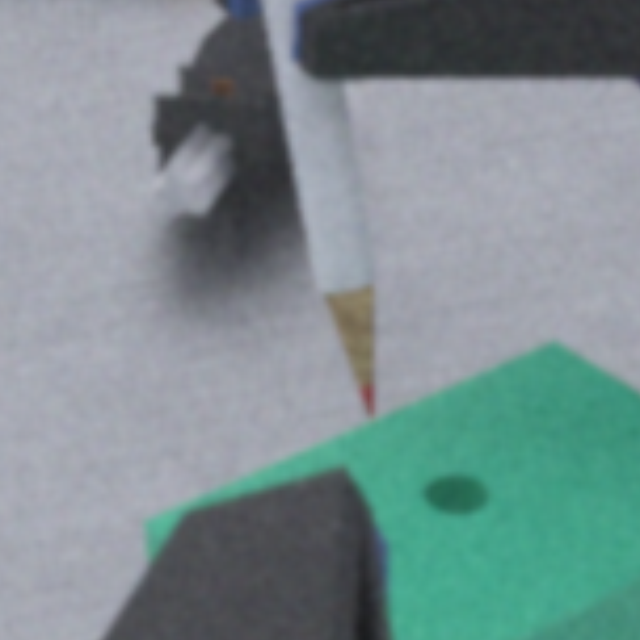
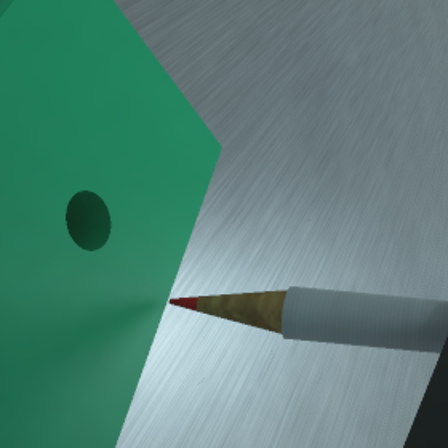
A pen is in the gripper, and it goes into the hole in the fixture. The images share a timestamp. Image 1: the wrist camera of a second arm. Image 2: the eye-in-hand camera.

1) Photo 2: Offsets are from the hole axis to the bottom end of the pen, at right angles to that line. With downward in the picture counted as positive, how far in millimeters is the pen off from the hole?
+12.9 mm

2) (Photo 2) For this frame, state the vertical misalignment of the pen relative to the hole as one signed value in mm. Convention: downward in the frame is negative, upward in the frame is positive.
-12.9 mm

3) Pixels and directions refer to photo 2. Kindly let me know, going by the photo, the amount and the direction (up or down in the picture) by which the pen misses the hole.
Down, 12.9 mm

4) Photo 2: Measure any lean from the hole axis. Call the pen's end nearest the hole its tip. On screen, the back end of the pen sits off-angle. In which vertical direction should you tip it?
Up

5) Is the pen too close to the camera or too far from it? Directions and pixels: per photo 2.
Too far

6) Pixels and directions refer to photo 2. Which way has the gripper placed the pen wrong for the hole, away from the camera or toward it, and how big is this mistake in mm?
Away from the camera, 12.8 mm.

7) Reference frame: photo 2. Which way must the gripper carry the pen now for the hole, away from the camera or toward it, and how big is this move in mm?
Toward the camera, 12.8 mm.

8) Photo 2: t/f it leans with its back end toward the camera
false

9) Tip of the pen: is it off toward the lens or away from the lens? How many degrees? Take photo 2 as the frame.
Toward the lens, 13.3°

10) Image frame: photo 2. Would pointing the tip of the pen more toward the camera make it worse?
Yes
